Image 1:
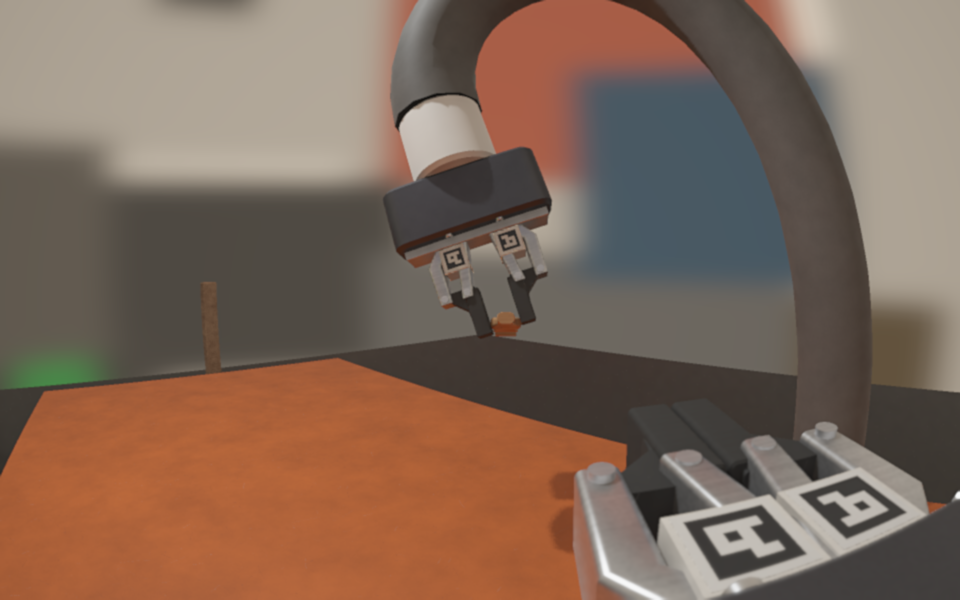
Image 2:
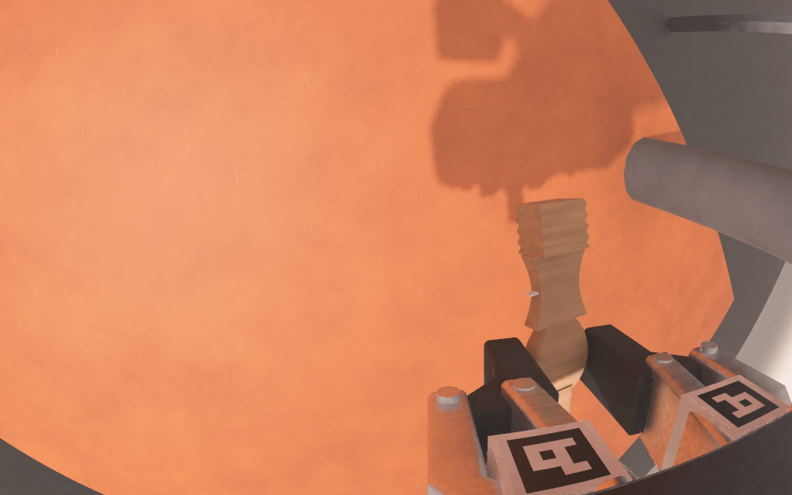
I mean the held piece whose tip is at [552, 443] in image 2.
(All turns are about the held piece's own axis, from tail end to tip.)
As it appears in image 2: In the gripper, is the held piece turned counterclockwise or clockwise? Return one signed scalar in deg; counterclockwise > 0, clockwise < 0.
18

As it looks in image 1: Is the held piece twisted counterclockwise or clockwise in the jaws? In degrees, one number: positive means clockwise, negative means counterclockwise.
18

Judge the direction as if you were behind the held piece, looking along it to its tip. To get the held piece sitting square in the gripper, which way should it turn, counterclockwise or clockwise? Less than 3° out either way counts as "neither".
clockwise

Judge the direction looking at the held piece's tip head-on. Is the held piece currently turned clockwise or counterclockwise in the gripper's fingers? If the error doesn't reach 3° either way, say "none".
clockwise
